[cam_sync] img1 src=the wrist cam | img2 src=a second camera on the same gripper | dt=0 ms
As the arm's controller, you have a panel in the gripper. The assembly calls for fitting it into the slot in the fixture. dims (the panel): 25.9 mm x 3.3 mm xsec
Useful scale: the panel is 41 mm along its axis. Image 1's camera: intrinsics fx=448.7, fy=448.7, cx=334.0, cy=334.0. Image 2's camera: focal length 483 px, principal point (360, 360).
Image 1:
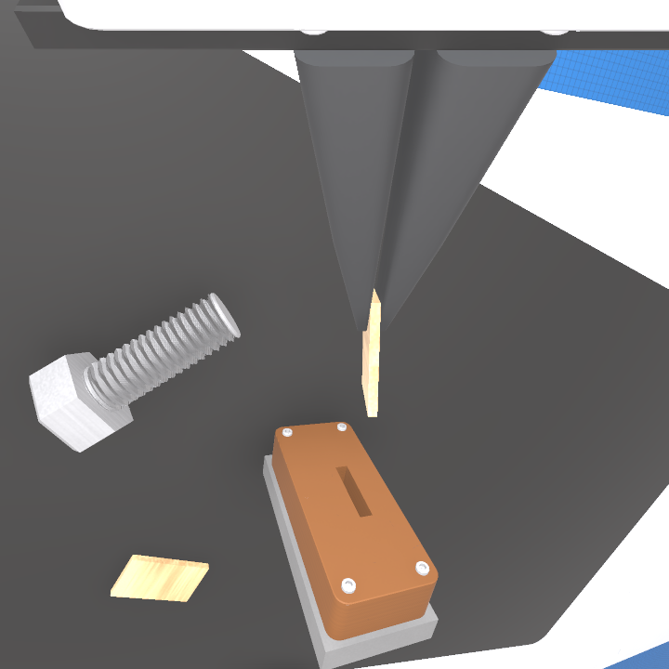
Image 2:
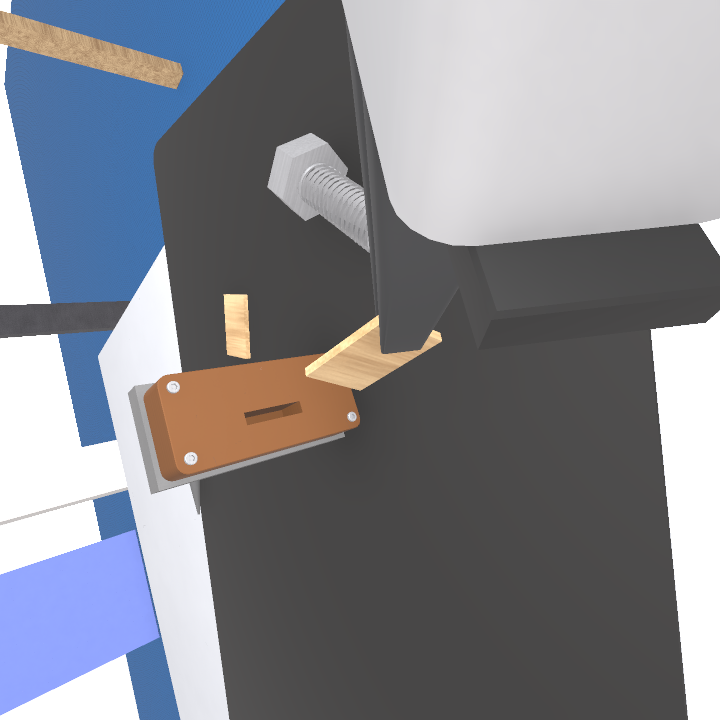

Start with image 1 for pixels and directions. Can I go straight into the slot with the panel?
No. Swing the panel's tail end 10 degrees to the right and 3 degrees nearer to the camera, pivoting on its tip. Twist it 19 degrees anticlockwise, as seen from its tail end. Shift the panel 2 mm to the right. Then push it straight in.
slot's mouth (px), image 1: (353, 489)
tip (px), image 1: (369, 399)
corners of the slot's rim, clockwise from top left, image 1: (335, 467), (346, 465), (372, 515), (360, 517)
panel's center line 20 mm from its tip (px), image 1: (370, 349)
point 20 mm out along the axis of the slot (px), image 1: (361, 451)
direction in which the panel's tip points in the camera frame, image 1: [0.00, 0.94, 0.34]
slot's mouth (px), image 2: (274, 412)
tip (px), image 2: (333, 380)
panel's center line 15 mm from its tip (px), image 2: (360, 362)
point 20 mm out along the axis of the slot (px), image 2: (298, 400)
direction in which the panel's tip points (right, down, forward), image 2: [-0.66, 0.44, 0.61]
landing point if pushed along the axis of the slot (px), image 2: (276, 409)
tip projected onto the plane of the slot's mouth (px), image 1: (349, 488)
